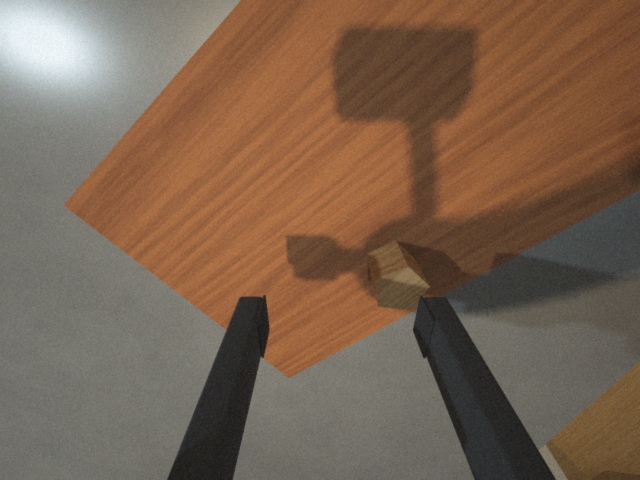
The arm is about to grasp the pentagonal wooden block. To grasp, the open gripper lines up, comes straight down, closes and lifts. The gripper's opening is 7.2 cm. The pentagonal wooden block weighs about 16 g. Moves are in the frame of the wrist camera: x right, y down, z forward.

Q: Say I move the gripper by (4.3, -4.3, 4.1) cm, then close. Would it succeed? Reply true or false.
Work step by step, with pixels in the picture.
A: Open fingertips: (347, 227) and (461, 227)
Their height above the table: 1.3 cm
Way in: clear.
Between the pads: nothing. They close 0.5 cm to the side of it.
Answer: false

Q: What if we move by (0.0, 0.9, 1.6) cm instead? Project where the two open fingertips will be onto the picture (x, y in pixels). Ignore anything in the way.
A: (273, 321) and (405, 321)

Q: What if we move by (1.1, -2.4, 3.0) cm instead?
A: (295, 258) and (417, 259)

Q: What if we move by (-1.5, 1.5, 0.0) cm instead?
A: (237, 342) and (385, 343)

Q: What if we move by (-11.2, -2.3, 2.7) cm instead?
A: (84, 260) and (207, 261)

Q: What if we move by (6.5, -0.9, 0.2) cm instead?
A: (401, 293) and (548, 293)

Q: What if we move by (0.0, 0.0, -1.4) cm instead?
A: (261, 321) and (427, 321)
